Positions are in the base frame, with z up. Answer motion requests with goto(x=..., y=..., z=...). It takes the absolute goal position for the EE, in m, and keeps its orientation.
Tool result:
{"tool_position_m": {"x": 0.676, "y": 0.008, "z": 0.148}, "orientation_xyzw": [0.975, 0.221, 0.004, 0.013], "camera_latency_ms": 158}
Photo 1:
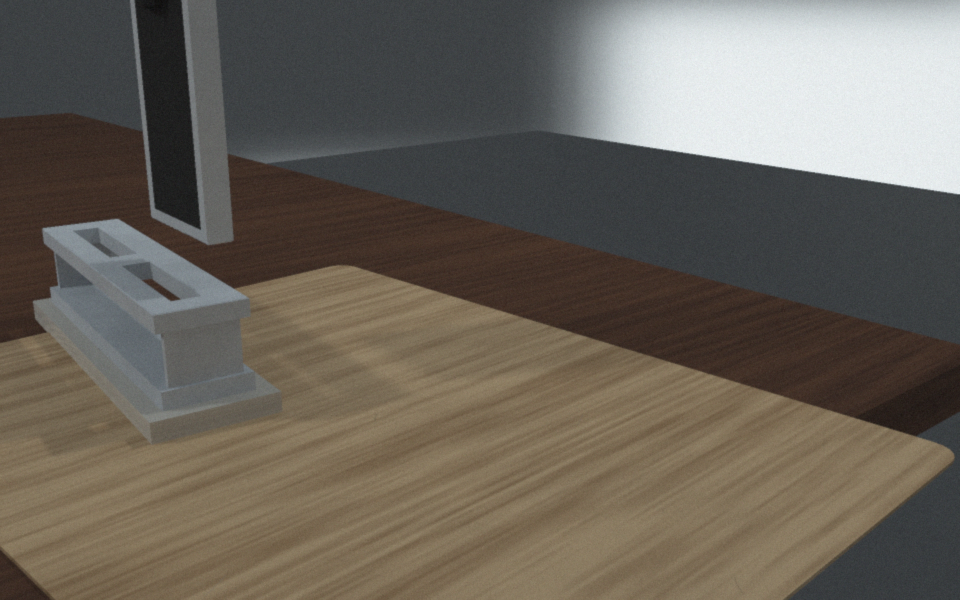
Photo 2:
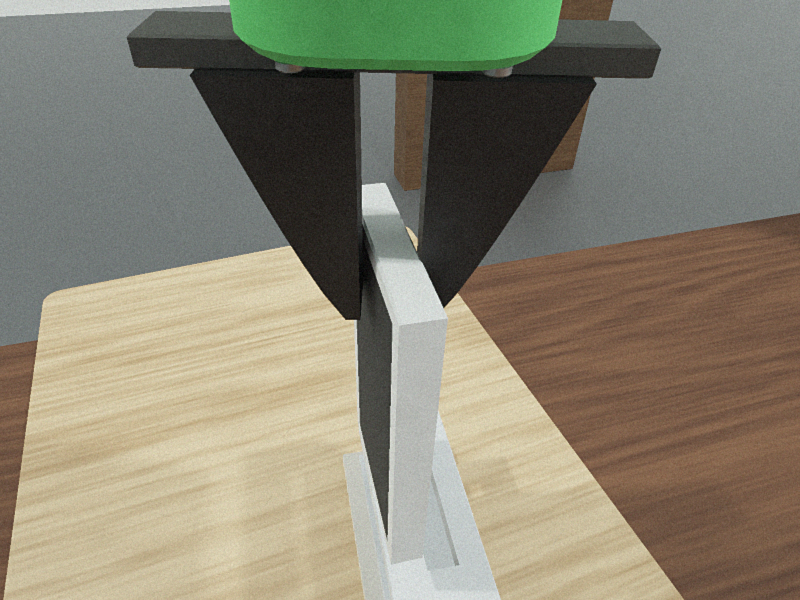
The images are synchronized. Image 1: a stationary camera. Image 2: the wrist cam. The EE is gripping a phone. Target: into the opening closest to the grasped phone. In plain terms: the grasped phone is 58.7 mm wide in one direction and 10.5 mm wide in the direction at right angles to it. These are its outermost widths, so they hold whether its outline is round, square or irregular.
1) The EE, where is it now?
{"x": 0.676, "y": 0.008, "z": 0.148}

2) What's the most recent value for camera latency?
158 ms
